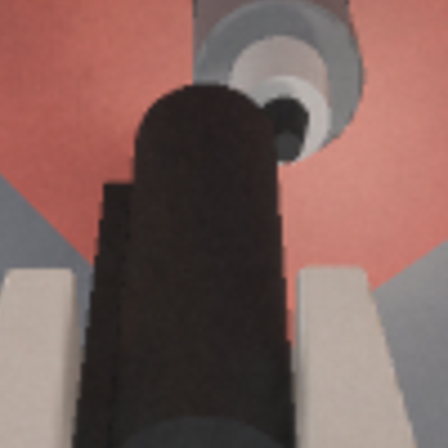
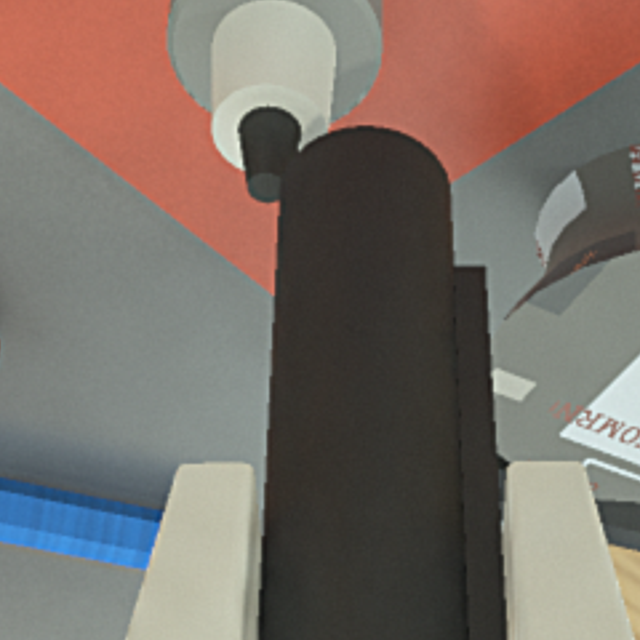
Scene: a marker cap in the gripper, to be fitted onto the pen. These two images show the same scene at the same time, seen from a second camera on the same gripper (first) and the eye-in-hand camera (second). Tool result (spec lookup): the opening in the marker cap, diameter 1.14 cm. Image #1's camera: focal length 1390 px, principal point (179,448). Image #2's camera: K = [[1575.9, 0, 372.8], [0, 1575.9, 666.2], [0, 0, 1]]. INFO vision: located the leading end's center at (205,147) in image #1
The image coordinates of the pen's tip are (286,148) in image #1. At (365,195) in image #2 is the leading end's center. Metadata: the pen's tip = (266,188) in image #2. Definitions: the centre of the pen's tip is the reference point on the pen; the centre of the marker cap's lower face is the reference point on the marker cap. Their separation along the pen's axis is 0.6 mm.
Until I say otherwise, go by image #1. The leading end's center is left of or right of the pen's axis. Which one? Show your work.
Leading end at (205,147), pen at (286,148)
Gap along the axis ≈ 0.6 mm
Pushed straight on, it lands at (205,145)
Its miss has a component of 80.5 px left
Scale that way ≈ 10.09 px/mm
Offset = 80.5 / 10.09 = 8.0 mm
So: Left

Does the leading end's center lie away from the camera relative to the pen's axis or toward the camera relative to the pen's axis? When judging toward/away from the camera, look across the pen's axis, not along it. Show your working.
Image #1: leading end at (205,147), pen at (286,148)
Image #2: leading end at (365,195), pen at (266,188)
Let g be the gap along the axis, d the offset away from image #1's camera, and s the offset to the right in image #1
s ≈ -8.0 mm
In image #1 it looks -1.1 mm out along the axis: 0.41 g + 0.91 d + 0.06 s = -1.1
In image #2 it looks 0.0 mm out along the axis: 0.68 g - 0.72 d + 0.14 s = 0.0
Solving: g = 0.6 mm, d = -1.0 mm
So: Toward

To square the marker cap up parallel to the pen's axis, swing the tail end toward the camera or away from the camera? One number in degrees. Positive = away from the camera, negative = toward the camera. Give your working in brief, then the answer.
Leading end at (205,147)
30 mm back along its center line: (203,320)
If it were straight, that would be at (206,300)
The difference has a component of 20.3 px away from the camera
At about 10.59 px/mm, that's 20.3 / 10.59 = 1.9 mm
Its tail end leans asin(1.9 / 30) = 4° that way, so its leading end points toward the camera
So: -4
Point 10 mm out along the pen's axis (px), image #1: (291,192)
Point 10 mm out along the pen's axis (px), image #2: (261,278)
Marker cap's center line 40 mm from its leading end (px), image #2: (364,588)
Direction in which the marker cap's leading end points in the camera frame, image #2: [0.00, -0.83, 0.56]
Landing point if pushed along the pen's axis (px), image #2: (365,190)

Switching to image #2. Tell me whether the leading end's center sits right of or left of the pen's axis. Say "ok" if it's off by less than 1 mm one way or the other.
Right

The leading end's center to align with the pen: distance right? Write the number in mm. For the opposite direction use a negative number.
-8.0
